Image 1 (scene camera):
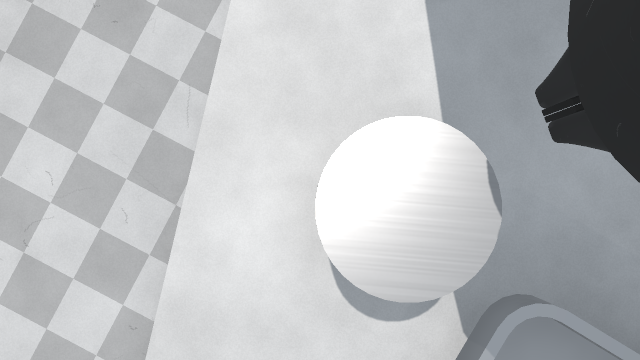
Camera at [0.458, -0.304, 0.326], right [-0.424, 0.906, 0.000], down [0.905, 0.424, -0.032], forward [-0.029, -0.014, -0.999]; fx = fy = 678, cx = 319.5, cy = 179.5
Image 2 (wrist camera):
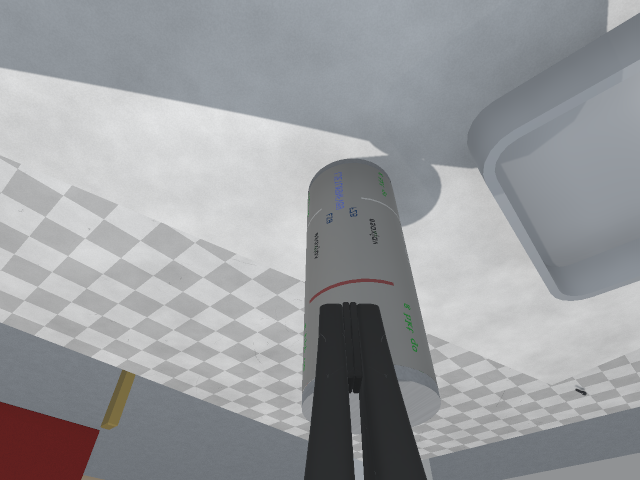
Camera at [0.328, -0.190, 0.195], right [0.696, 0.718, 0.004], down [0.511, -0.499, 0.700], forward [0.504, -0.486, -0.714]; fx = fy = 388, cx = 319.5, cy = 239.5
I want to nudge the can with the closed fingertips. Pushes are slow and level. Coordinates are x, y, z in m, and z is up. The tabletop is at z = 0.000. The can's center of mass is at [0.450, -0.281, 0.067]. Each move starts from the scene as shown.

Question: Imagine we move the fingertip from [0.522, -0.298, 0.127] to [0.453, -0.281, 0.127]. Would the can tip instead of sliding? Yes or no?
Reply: Yes

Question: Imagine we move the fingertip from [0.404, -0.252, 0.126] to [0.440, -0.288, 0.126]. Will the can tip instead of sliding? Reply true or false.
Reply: true
